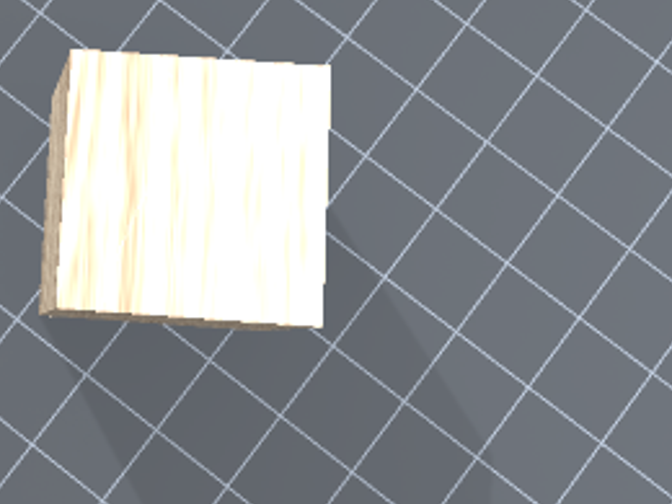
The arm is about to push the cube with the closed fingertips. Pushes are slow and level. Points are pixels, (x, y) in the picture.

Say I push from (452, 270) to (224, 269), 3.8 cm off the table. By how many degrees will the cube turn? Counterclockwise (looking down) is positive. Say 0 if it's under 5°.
-34
